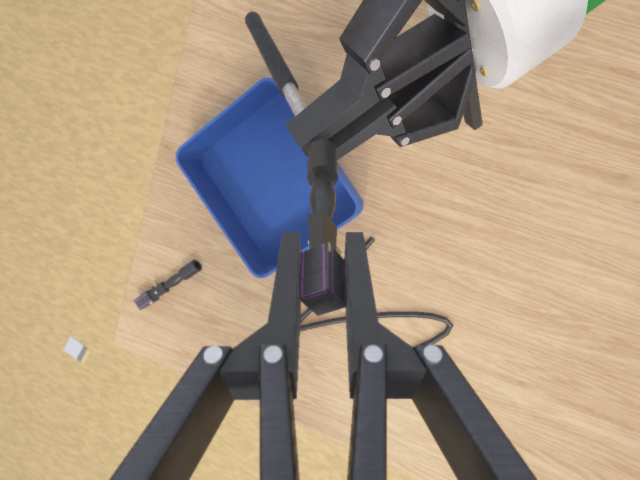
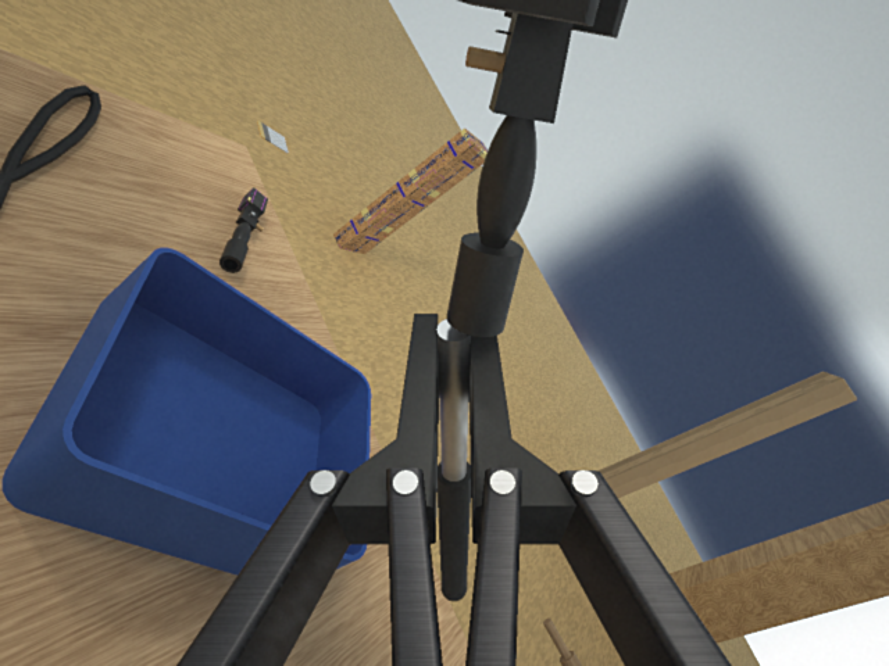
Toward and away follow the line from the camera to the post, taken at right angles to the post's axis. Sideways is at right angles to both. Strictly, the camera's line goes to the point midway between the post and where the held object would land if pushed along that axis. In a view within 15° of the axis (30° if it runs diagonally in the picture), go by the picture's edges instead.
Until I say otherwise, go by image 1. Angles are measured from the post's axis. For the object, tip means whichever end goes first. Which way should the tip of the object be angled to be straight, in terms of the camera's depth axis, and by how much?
Toward the camera, 9°

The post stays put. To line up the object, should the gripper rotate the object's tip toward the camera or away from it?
Rotate the tip 9° toward the camera.

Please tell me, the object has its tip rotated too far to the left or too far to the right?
Too far to the right.

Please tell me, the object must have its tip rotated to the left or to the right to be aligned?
To the left.

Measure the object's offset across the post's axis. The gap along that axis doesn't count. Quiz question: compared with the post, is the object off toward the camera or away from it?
Toward it
